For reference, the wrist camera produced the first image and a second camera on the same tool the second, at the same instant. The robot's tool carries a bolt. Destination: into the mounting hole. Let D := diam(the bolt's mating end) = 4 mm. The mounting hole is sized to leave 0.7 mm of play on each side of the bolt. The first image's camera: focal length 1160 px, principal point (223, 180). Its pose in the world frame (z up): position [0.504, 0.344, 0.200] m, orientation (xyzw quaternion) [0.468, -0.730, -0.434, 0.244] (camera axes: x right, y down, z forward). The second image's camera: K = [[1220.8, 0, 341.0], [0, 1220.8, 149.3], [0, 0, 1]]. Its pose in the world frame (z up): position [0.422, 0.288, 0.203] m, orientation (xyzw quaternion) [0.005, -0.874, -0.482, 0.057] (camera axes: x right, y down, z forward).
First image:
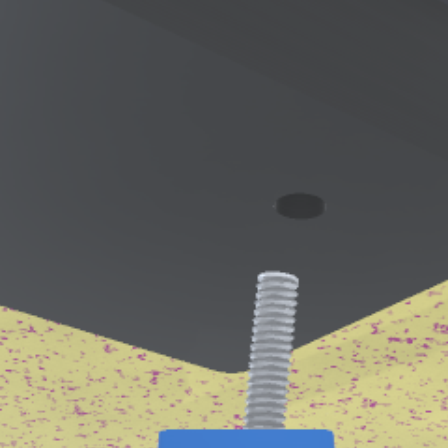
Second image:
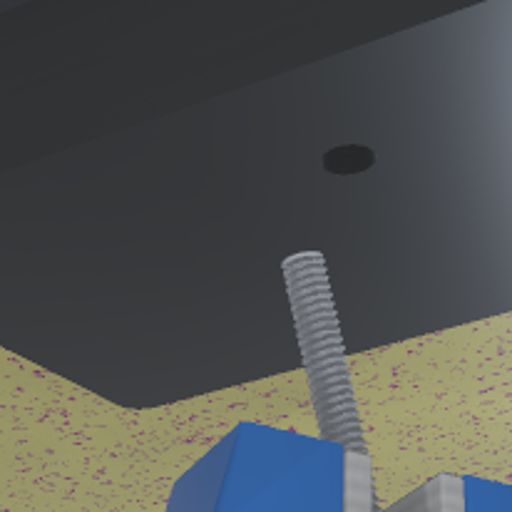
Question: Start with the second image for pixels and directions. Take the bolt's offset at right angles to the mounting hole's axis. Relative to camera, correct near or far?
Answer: Far

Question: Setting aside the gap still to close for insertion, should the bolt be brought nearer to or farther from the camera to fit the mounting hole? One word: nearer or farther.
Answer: farther

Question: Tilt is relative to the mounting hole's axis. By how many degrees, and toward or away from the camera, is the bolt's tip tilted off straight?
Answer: 9 degrees, toward the camera.
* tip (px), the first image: (278, 277)
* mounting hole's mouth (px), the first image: (300, 206)
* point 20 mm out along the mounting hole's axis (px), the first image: (296, 394)
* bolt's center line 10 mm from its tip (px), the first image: (268, 383)
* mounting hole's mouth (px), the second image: (348, 159)
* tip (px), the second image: (302, 258)
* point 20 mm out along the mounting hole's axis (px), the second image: (371, 356)
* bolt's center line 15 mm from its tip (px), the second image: (338, 422)
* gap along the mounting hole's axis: 10.3 mm
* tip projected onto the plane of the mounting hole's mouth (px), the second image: (293, 161)
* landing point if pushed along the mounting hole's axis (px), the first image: (281, 182)

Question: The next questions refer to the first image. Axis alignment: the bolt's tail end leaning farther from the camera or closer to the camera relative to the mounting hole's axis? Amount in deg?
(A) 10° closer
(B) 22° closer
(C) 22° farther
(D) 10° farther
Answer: D

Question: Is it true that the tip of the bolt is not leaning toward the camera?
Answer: No
